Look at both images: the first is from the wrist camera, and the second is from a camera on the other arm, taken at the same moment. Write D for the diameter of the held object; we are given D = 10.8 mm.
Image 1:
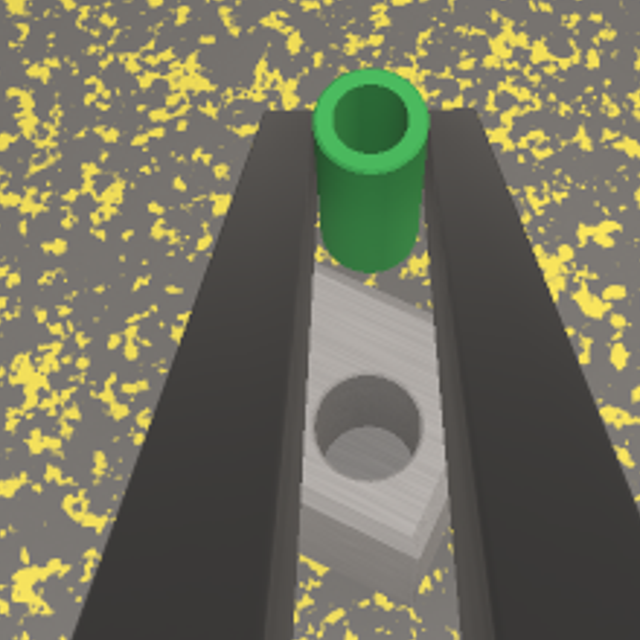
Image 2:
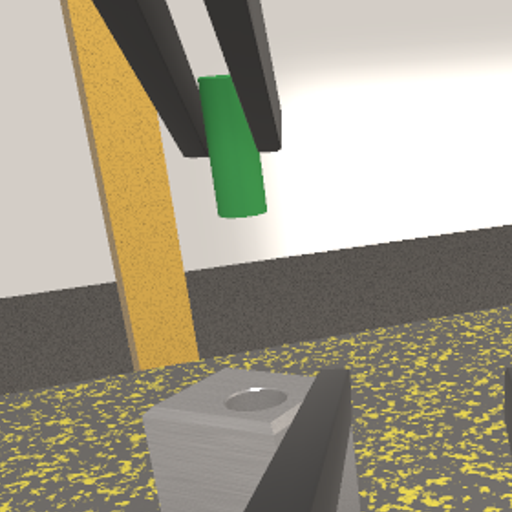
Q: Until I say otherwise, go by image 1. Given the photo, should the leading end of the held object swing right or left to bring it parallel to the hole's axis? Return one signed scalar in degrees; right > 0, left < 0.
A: 0
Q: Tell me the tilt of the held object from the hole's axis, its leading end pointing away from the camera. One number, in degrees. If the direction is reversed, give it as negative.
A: +2
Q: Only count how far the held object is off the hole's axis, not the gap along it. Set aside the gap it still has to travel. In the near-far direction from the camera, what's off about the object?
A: It's too far from the camera.
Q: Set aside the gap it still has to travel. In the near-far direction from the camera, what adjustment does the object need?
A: Move it nearer the camera.
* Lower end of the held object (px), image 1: (369,226)
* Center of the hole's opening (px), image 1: (367,425)
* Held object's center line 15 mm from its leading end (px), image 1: (370,174)
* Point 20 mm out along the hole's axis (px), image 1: (367,383)
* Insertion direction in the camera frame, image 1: [0.03, 0.41, 0.91]
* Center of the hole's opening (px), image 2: (256,398)
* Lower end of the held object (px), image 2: (242,213)
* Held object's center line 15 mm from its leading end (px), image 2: (233,142)
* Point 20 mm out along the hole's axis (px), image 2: (243,312)
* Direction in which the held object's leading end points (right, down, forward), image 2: [0.07, 0.92, 0.39]
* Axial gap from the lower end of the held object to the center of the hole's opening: 39 mm
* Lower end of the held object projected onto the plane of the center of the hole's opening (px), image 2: (266,380)
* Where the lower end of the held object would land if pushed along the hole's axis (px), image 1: (369,336)
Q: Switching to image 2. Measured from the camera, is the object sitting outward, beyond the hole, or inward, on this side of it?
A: Outward
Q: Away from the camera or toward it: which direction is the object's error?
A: Away from the camera.
